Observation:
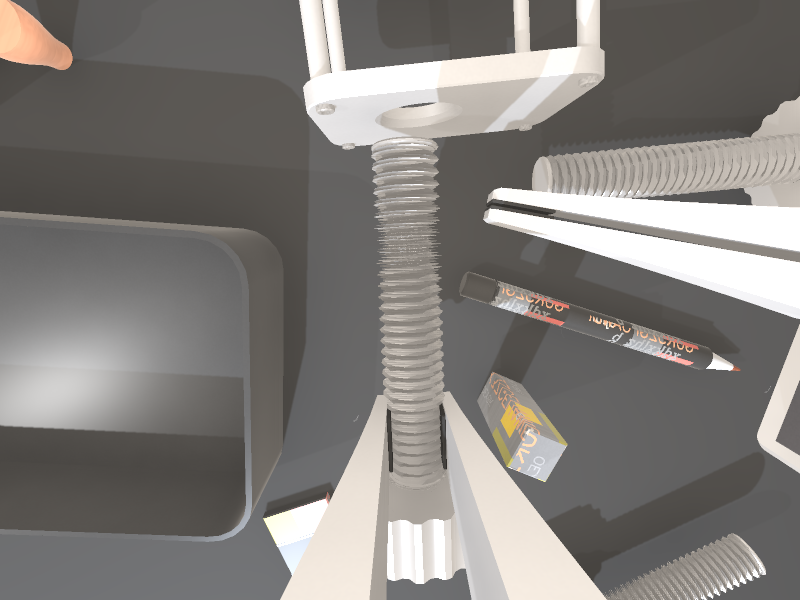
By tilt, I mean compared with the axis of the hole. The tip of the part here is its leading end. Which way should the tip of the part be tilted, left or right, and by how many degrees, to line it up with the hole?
Left, 4 degrees
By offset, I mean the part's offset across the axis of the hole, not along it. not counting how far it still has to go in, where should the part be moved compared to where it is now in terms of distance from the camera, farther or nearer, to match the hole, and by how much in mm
farther, 2 mm
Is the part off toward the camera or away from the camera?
toward the camera
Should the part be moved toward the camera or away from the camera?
away from the camera
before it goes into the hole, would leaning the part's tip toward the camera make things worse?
no
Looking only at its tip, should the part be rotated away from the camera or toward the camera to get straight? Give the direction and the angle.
Toward the camera, 3°
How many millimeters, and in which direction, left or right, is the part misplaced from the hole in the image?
5 mm, left
